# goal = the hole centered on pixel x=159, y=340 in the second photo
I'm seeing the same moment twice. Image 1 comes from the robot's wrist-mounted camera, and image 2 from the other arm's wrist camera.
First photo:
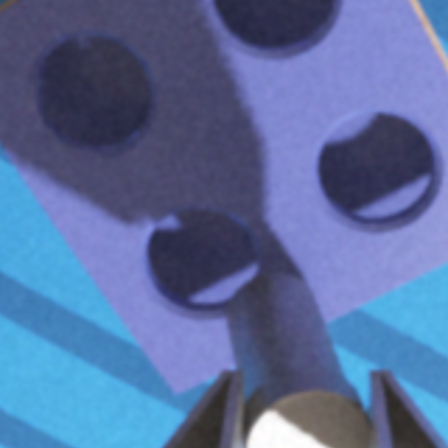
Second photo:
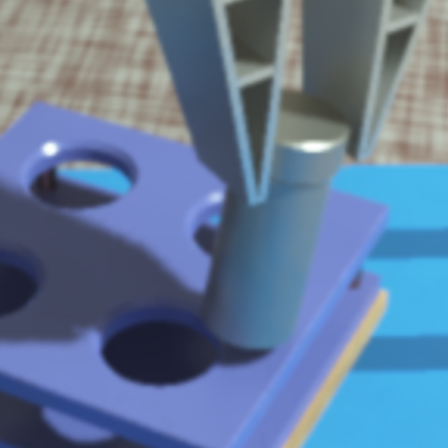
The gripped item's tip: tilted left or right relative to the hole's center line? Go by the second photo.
left
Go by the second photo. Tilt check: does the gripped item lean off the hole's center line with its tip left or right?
left
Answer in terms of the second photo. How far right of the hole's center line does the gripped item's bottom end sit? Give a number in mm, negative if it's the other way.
16.8
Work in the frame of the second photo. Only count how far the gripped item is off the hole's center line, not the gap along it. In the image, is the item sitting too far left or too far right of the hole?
Right
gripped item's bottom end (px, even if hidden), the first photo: (270, 309)
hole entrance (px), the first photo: (200, 264)
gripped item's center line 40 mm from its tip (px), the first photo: (303, 421)
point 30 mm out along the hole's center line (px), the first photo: (182, 337)
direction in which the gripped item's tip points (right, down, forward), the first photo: [-0.17, -0.35, 0.92]
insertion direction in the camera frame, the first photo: [0.00, -0.35, 0.94]
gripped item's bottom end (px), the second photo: (246, 327)
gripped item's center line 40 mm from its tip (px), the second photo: (286, 149)
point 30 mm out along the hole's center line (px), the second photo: (160, 217)
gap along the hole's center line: 3.0 mm
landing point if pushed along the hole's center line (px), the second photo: (245, 338)
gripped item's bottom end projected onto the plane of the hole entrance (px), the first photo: (271, 302)
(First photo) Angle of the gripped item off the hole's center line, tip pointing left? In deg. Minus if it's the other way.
9.6
